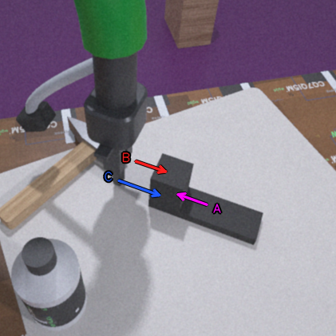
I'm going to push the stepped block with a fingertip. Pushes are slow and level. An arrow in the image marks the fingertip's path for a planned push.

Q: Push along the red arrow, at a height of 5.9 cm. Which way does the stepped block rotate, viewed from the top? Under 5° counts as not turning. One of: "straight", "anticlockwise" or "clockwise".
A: straight

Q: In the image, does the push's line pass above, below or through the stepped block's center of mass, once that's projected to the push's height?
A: Through it

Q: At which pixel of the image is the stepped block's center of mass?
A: (187, 195)
